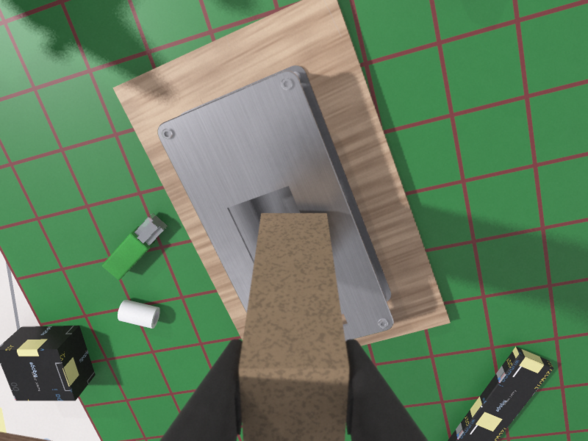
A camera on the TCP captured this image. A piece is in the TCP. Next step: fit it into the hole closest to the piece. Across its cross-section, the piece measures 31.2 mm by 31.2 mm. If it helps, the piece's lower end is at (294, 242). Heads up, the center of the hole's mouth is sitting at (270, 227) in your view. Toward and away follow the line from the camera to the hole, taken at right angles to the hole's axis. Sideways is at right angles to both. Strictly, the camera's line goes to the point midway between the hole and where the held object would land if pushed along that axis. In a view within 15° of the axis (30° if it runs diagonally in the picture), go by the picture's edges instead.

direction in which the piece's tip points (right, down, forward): [0.00, -0.43, 0.90]
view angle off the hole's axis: 25.0°
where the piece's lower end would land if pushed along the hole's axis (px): (295, 236)
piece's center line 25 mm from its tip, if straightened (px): (286, 265)
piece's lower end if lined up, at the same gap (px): (268, 232)

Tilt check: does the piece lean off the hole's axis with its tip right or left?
left

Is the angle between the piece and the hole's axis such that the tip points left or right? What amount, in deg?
8.4° left

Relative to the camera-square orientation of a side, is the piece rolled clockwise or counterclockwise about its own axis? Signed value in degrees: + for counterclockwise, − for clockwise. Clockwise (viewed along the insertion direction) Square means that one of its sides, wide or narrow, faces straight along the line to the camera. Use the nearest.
0.0

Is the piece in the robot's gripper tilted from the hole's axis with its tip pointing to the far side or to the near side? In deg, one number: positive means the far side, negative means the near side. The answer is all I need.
-0.4

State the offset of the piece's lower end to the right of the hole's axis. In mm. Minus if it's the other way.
+13.4

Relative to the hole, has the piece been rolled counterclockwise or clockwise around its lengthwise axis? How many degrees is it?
22.8° clockwise
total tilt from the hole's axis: 8.4°
